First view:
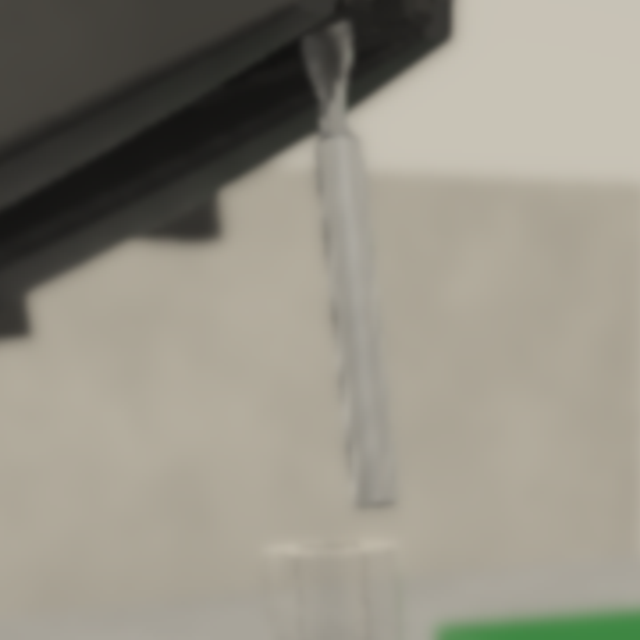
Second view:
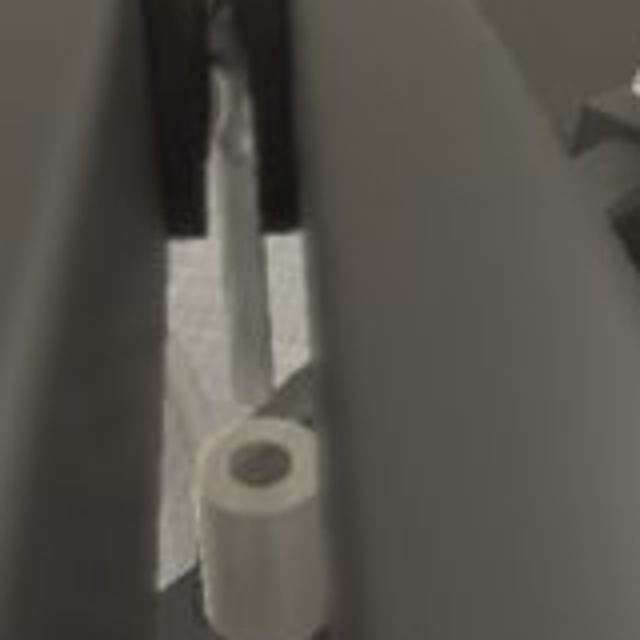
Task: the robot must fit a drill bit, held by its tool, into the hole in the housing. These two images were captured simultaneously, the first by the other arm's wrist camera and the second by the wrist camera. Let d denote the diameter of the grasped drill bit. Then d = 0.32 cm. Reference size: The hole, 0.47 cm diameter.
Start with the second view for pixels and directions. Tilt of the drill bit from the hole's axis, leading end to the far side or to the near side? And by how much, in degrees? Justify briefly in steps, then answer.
If it were straight, the drill bit would be seen about 49° from end-on
It's seen about 45° from end-on
Its back end leans 49 - 45 = 4° to the near side, so its leading end points to the far side
Answer: 4 degrees to the far side
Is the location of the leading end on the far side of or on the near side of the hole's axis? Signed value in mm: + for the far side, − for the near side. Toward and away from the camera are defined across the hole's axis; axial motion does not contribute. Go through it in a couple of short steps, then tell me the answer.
The second view: leading end at (253, 394), hole at (260, 463)
The first view: leading end at (376, 507), hole at (329, 546)
Let g be the gap along the axis, d the offset away from the second view's camera, and s the offset to the right in the second view
s ≈ -0.1 mm
In the second view it looks 4.9 mm out along the axis: 0.73 g + 0.68 d = 4.9
In the first view it looks 2.3 mm out along the axis: 1.0 g - 0.07 d - 0.07 s = 2.3
Solving: g = 2.6 mm, d = 4.4 mm
Answer: 4.4
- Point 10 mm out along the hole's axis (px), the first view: (321, 393)
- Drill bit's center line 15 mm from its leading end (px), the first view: (350, 266)
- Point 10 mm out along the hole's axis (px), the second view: (251, 353)
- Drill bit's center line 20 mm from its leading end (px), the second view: (238, 176)
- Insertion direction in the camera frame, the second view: [0.04, 0.88, 0.47]
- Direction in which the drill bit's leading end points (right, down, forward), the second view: [0.03, 0.84, 0.54]
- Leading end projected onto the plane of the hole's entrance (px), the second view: (255, 422)
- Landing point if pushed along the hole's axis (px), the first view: (378, 548)
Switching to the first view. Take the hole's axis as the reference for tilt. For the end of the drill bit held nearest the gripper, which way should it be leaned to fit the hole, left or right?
right
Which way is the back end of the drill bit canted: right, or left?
It's canted left.
